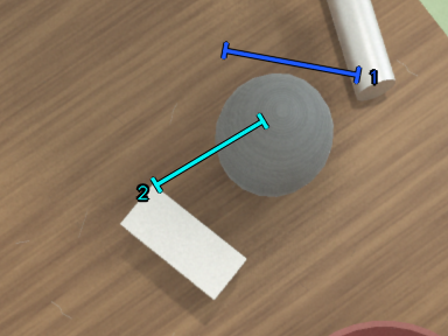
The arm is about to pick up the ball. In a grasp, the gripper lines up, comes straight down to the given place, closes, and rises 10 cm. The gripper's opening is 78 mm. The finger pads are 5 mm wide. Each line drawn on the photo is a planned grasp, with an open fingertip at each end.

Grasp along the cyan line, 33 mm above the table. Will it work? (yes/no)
no
